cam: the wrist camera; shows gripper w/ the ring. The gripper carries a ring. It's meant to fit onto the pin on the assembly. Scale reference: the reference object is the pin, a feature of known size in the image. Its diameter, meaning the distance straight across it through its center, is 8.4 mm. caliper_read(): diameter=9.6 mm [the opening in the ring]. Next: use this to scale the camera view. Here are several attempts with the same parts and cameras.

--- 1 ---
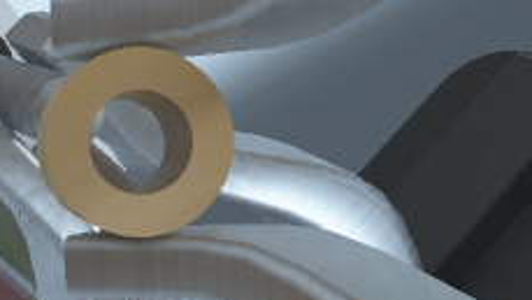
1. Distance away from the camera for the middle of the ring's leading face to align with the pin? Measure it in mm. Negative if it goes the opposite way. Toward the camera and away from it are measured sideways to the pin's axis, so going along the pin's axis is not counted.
-2
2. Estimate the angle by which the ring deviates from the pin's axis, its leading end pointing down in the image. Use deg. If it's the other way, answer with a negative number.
4
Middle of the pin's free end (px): (74, 115)
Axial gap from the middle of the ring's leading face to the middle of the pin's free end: 9 mm

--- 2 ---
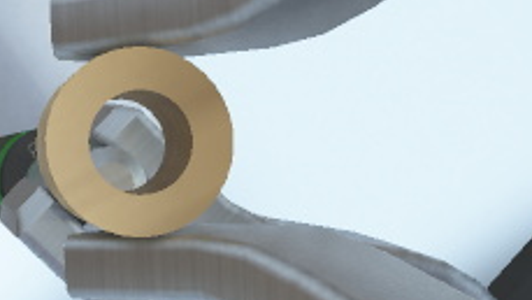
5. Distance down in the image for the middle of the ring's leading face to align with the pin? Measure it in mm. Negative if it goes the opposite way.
4
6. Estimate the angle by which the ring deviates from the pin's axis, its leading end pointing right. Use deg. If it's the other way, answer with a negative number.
5
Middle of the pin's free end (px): (112, 184)
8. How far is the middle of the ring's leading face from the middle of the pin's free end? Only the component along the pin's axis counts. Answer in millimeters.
Can't tell exactly from nearly end-on: roughly 0 to 13 mm. A side view would settle it.

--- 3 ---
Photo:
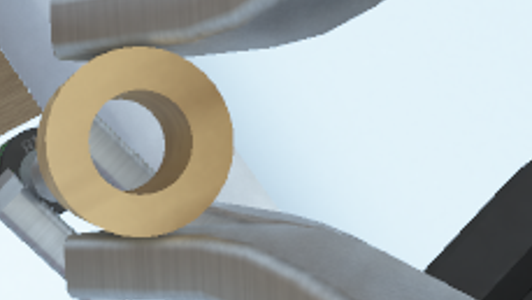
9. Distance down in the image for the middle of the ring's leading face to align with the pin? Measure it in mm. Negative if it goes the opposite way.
3
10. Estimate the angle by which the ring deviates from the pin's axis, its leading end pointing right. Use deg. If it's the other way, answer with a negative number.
0
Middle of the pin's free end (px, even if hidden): (62, 173)
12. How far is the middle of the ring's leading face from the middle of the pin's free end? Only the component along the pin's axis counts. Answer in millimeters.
Can't tell exactly from nearly end-on: roughly 32 to 51 mm. A side view would settle it.

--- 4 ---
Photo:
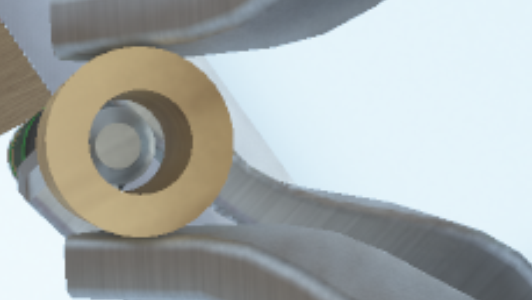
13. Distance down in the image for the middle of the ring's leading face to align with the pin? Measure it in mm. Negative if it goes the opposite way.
0
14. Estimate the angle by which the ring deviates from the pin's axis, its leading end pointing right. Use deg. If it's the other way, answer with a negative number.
0
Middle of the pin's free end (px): (118, 145)
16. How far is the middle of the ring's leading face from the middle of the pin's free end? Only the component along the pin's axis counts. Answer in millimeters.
Can't tell exactly from nearly end-on: roughly 0 to 7 mm. A side view would settle it.

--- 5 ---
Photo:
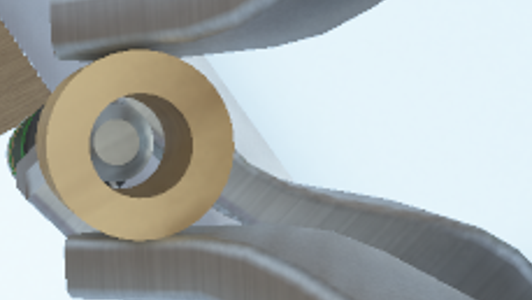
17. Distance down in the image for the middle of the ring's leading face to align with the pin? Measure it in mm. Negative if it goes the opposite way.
0
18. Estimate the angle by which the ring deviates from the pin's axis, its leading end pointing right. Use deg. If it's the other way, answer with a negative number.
0
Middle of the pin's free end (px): (116, 142)
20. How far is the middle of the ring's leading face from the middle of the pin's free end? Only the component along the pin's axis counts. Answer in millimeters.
Can't tell exactly from nearly end-on: roughly 0 to 7 mm. A side view would settle it.

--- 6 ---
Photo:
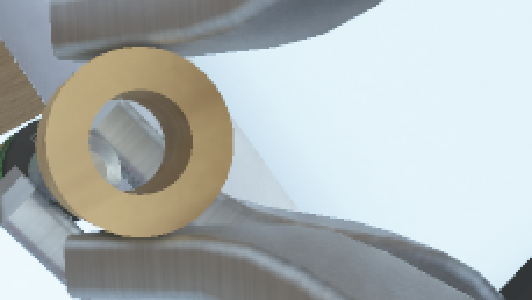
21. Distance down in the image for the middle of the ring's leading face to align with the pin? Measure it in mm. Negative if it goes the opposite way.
3
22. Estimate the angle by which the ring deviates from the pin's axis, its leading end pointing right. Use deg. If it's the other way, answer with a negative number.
0
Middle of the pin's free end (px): (84, 172)
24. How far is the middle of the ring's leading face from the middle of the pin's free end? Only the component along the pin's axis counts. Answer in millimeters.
Can't tell exactly from nearly end-on: roughly 0 to 13 mm. A side view would settle it.

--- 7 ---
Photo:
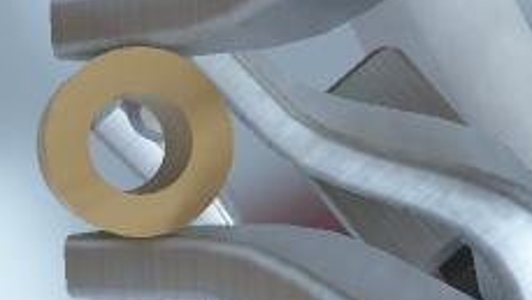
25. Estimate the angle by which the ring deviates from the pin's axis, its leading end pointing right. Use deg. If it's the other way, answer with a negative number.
-8
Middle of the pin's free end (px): (161, 112)
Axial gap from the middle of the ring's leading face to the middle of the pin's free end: 14 mm

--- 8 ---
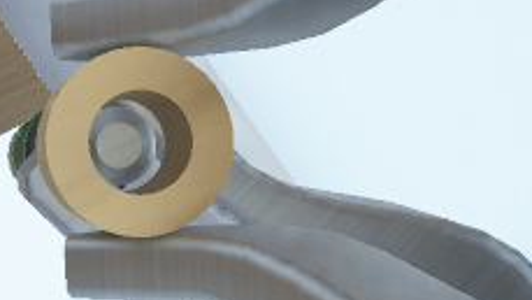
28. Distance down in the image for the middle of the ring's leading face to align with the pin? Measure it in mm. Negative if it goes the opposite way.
0
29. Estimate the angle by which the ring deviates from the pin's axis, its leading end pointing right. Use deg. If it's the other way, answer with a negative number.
0
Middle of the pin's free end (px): (119, 145)
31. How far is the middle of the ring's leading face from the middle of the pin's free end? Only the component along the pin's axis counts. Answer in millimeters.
Can't tell exactly from nearly end-on: roughly 0 to 7 mm. A side view would settle it.
